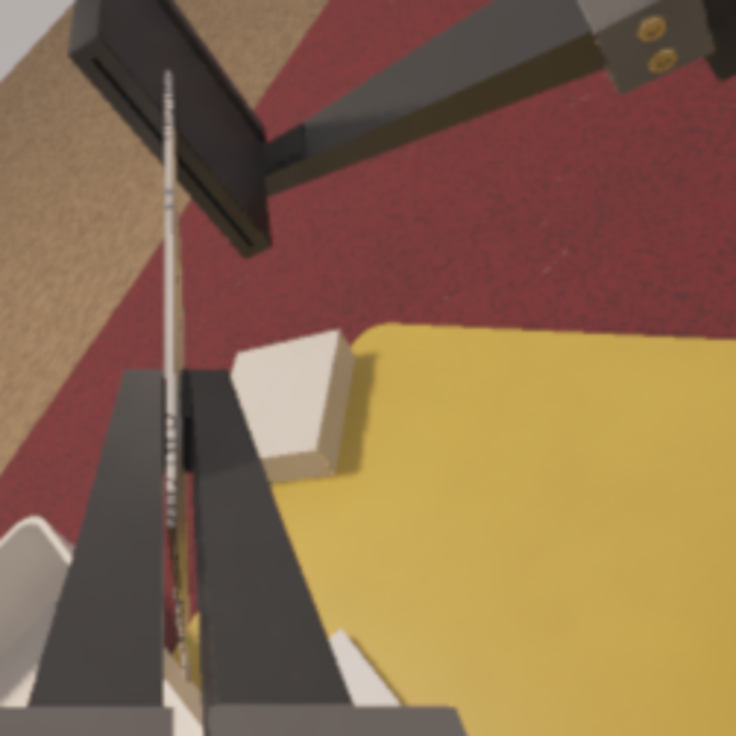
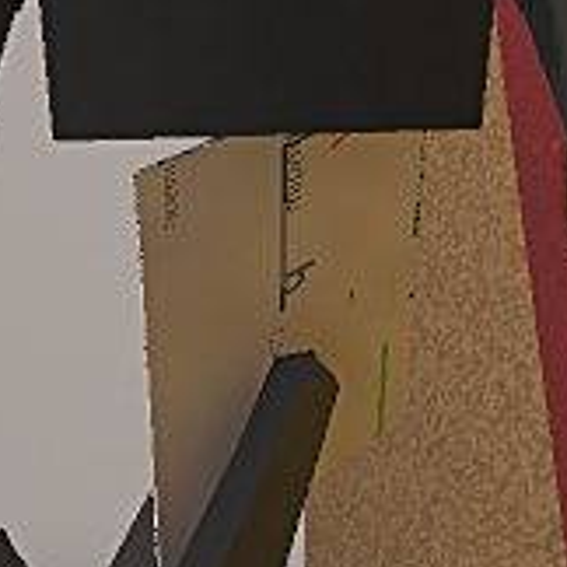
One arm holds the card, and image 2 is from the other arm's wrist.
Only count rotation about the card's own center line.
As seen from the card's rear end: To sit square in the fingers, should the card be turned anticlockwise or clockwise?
clockwise
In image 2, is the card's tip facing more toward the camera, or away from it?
toward
